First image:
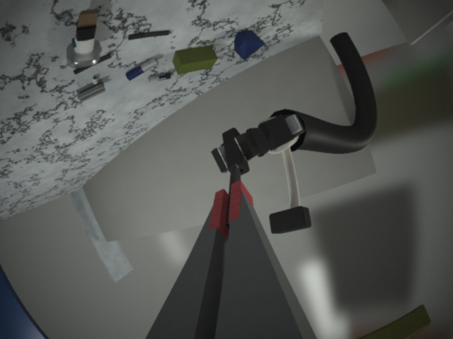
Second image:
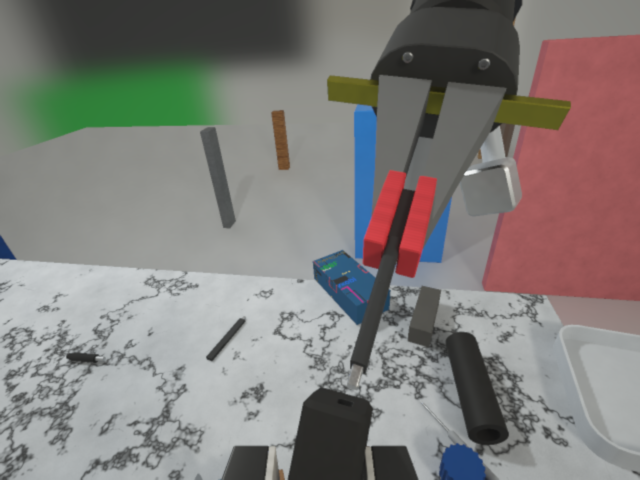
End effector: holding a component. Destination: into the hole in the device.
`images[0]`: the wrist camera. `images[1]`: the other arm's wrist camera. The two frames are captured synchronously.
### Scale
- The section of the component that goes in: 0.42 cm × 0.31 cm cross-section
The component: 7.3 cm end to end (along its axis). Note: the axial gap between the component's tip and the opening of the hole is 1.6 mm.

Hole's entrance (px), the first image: (240, 170)
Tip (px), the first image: (236, 166)
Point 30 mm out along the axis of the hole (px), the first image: (246, 200)
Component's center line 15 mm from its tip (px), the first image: (235, 175)
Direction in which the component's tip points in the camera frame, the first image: [0.06, -0.46, 0.89]
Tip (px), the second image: (352, 387)
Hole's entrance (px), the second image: (345, 402)
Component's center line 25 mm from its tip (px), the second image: (375, 306)
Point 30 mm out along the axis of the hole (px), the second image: (367, 279)
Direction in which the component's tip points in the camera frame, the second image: [-0.35, 0.77, -0.54]
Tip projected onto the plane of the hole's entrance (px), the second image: (351, 393)
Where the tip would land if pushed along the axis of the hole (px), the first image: (235, 165)

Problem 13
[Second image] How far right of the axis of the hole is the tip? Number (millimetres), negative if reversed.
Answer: 1

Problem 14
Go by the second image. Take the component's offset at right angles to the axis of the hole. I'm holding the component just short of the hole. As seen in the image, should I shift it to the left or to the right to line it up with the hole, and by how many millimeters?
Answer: To the left, 1 mm

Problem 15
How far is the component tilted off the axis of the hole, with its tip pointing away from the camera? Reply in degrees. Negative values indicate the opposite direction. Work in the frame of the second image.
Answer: -25

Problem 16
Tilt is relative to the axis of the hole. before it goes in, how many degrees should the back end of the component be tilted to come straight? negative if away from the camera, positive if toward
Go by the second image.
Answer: +25°

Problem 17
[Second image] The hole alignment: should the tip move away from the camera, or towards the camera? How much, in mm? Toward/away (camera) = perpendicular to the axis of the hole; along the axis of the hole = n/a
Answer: Towards, 10 mm

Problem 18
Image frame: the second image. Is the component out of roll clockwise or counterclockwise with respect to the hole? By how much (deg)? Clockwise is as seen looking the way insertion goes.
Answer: Can't tell exactly from this view: somewhere between 3° clockwise and 27° counterclockwise. I'd look again from closer, or from another side.

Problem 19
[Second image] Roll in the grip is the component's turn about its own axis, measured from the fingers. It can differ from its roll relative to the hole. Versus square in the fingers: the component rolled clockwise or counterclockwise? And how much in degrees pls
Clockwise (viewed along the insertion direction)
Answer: Unclear from this view: somewhere between 24° clockwise and 6° counterclockwise. I'd look again from closer, or from another side.

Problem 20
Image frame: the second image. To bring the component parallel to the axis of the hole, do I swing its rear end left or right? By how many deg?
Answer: Left, 6°

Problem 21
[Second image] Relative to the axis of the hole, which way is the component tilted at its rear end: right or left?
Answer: Right
